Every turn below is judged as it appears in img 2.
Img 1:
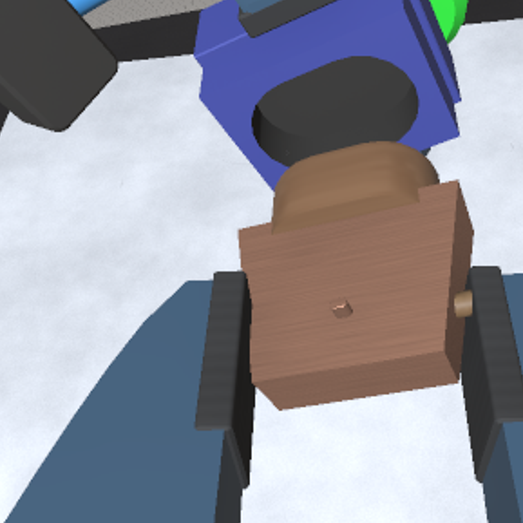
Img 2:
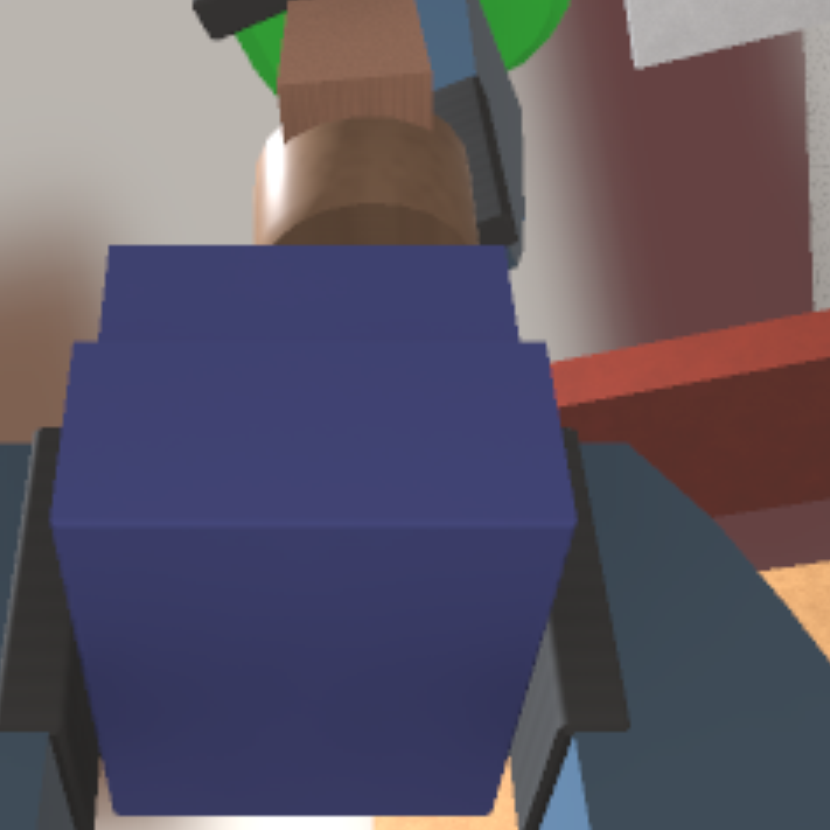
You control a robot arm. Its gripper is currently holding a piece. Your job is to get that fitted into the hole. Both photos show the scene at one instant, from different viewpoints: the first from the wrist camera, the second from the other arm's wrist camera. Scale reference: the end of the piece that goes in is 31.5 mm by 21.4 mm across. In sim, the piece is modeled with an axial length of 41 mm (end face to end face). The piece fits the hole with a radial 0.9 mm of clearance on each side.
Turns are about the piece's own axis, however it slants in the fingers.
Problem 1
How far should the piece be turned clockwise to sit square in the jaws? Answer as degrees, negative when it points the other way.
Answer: -18.8
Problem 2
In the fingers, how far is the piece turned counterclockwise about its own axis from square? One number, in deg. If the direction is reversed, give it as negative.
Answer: -18.8
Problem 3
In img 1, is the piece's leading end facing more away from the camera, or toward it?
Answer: away
